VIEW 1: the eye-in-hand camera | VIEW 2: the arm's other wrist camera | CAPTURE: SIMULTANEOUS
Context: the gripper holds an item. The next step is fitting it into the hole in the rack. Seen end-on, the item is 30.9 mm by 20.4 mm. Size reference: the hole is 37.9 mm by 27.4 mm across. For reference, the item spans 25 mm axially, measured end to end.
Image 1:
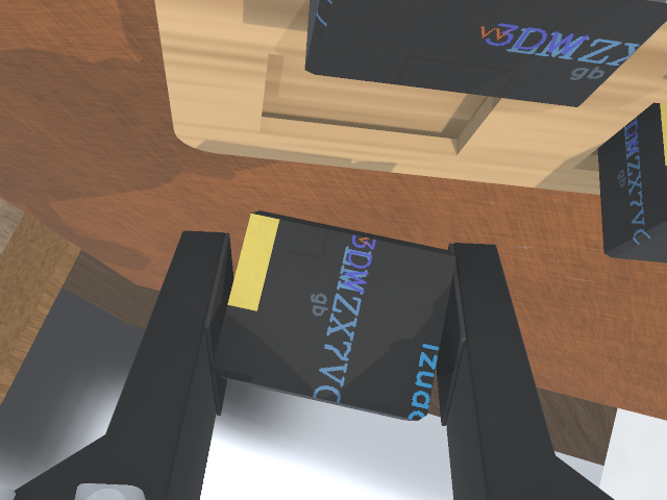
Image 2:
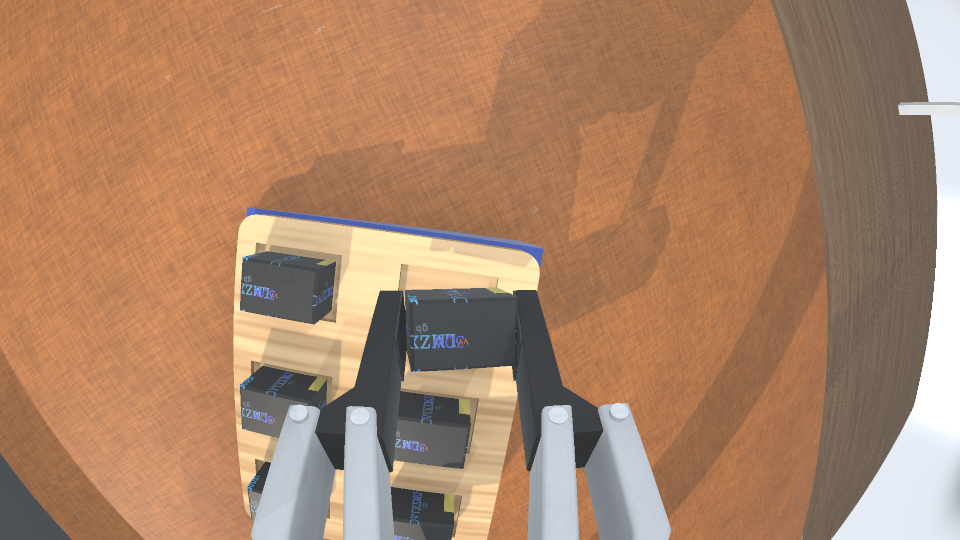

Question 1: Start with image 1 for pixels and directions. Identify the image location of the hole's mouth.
[374, 111]
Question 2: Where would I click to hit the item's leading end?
[352, 245]
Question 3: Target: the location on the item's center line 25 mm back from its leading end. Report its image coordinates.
[318, 399]
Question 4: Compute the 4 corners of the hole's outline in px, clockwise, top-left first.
[268, 53], [512, 84], [456, 155], [259, 133]
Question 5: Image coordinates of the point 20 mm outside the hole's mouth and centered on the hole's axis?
[370, 222]
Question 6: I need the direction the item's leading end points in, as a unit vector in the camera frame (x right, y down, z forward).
[0.21, -0.95, 0.23]
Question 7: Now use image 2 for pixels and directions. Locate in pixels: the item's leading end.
[451, 318]
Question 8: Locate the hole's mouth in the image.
[445, 305]
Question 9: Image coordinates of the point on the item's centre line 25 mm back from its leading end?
[465, 335]
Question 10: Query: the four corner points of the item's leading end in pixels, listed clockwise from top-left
[407, 292], [493, 290], [493, 343], [409, 347]
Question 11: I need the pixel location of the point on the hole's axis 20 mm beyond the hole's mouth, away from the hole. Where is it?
[443, 317]
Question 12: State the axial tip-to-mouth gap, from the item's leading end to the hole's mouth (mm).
23.8 mm
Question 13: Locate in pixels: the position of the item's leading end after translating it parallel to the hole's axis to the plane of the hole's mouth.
[452, 303]
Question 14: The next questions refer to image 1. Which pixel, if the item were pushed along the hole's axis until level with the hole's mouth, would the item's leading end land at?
[358, 112]
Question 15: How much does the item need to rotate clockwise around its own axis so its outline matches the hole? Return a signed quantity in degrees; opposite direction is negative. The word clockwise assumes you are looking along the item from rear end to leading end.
8
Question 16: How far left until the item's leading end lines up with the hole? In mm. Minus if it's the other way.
-2.8
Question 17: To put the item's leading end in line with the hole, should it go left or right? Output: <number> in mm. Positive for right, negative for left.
2.8
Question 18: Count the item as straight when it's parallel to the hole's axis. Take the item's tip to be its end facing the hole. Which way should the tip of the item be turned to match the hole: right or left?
Left
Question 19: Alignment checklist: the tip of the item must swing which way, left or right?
left
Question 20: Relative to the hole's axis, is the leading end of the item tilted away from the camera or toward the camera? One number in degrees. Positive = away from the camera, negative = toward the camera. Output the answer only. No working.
-3
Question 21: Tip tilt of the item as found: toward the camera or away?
As found, the tip is tilted 3° toward the camera.
